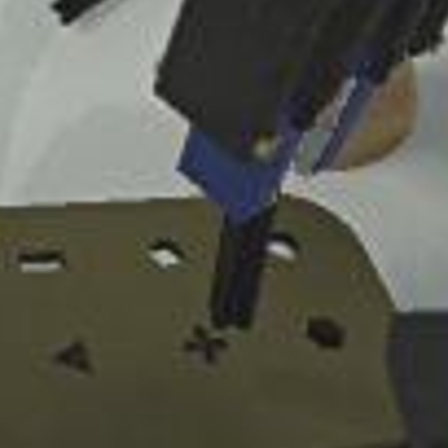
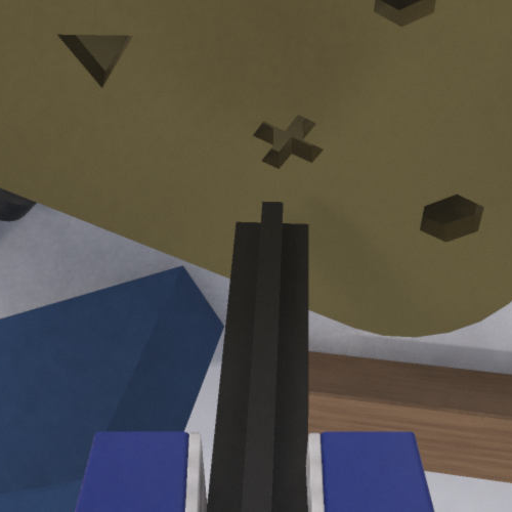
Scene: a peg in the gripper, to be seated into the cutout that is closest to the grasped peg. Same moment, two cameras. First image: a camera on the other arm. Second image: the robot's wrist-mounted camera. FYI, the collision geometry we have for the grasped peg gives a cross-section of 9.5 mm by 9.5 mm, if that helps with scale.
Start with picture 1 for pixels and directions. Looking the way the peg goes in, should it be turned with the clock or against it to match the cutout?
With it

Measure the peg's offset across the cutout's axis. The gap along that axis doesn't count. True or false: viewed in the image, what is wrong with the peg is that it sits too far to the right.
True

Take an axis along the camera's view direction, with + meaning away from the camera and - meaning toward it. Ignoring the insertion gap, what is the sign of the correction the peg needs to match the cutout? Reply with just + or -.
+

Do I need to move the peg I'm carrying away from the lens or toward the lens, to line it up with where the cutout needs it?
I need to move it away from the lens.

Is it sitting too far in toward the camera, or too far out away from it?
Too far in toward the camera

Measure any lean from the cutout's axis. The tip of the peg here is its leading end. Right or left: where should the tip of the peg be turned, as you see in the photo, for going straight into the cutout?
left

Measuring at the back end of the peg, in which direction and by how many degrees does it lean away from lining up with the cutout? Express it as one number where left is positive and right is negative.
+8°

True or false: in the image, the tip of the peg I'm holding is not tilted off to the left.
True

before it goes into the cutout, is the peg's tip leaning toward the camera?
yes

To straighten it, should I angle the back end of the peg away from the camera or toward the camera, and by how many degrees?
Toward the camera, 2 degrees
